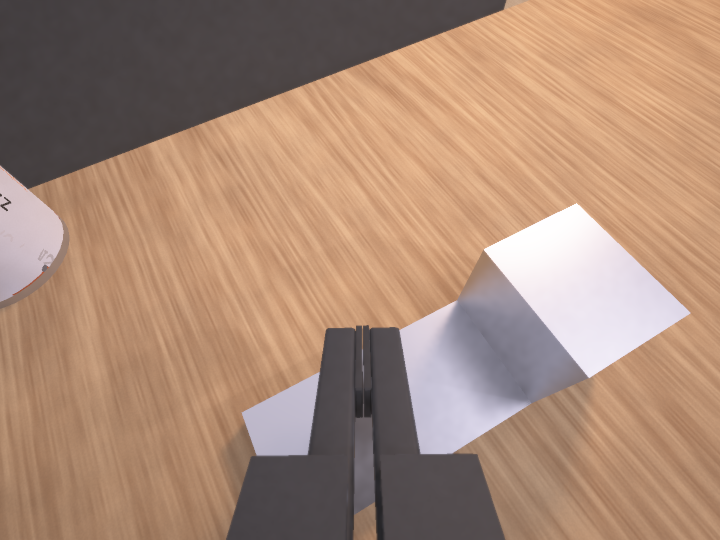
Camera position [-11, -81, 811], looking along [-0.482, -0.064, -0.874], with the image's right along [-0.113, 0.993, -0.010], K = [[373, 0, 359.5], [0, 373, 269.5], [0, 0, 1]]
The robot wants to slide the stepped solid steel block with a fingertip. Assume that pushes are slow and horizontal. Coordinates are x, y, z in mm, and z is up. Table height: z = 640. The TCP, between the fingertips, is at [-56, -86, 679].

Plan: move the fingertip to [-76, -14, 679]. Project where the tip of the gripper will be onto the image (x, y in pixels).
[556, 306]

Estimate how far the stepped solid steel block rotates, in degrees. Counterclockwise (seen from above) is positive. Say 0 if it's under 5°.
-7

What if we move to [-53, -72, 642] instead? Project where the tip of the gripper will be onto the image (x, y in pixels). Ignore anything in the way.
[394, 373]

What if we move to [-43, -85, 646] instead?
[362, 391]
